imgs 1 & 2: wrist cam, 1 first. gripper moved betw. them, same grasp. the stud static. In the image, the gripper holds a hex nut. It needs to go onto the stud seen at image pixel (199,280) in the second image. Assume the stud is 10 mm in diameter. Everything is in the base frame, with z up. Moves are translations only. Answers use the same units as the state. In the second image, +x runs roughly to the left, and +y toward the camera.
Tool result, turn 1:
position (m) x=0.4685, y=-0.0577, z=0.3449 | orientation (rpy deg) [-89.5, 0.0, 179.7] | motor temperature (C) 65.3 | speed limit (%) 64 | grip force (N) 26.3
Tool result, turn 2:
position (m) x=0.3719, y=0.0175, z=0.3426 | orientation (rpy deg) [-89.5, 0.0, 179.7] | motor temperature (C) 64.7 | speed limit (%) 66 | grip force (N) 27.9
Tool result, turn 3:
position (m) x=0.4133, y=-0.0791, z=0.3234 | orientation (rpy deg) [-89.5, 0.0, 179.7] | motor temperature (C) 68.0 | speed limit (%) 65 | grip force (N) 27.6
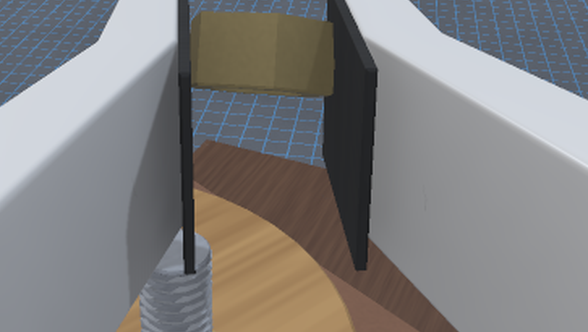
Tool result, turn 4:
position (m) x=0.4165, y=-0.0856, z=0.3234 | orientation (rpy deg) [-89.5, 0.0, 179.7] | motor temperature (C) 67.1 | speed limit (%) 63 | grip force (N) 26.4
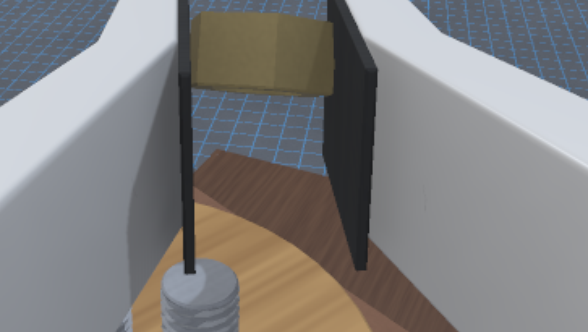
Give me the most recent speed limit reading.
63%

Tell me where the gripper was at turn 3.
x=0.4133, y=-0.0791, z=0.3234
